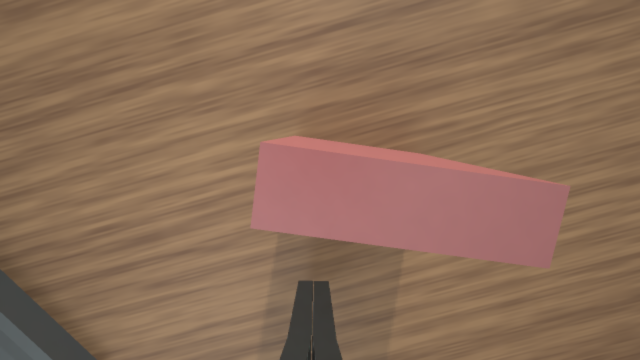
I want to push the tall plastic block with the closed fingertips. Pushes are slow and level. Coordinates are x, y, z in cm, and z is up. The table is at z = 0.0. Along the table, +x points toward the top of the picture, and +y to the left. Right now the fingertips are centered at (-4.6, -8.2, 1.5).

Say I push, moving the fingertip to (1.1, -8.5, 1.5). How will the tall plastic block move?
It slides, and turns clockwise by about 40° (seen from above).

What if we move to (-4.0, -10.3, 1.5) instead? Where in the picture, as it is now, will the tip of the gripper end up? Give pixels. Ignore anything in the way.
(367, 282)

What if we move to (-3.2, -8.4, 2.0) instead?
(317, 268)

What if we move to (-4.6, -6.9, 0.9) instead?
(280, 290)

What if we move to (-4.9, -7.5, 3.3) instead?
(289, 334)

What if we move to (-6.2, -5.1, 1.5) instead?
(233, 337)
